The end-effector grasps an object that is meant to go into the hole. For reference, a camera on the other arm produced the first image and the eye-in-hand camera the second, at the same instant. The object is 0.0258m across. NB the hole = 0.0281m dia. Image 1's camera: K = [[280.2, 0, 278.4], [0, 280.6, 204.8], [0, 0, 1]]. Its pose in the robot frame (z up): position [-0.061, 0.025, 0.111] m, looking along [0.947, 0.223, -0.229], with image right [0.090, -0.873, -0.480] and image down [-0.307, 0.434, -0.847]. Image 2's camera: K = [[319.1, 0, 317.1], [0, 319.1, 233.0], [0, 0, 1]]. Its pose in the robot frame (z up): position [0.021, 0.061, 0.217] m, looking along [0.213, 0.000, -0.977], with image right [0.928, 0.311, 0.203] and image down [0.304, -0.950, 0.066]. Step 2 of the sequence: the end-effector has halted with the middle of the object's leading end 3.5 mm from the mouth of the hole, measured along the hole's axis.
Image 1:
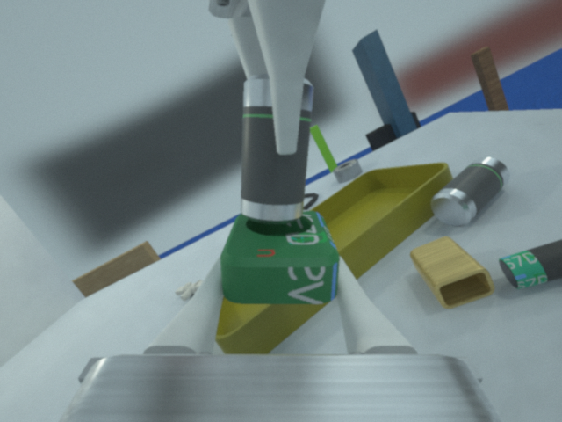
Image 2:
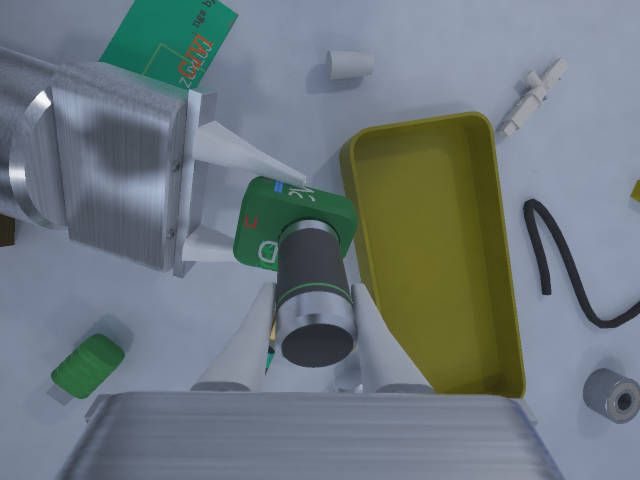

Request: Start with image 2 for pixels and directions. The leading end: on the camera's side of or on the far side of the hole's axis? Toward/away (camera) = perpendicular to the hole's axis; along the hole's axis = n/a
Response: camera's side
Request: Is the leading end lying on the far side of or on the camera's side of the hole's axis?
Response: camera's side
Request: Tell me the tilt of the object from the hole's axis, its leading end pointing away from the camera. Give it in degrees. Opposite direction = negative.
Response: -4.5
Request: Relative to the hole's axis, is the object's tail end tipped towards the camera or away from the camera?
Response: away
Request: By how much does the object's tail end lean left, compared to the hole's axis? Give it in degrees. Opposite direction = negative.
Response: -2.7
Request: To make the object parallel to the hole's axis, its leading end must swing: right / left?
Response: right
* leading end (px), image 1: [271, 215]
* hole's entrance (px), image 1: [279, 222]
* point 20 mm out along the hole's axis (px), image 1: [279, 176]
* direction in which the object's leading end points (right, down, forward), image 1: [-0.06, 0.97, 0.24]
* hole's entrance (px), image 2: [308, 244]
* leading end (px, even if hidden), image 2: [308, 242]
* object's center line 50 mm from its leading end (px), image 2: [317, 340]
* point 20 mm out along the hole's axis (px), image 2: [309, 271]
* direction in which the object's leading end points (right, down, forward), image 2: [-0.07, -0.58, 0.81]
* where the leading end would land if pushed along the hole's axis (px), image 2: [308, 238]
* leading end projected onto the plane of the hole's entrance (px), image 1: [271, 223]
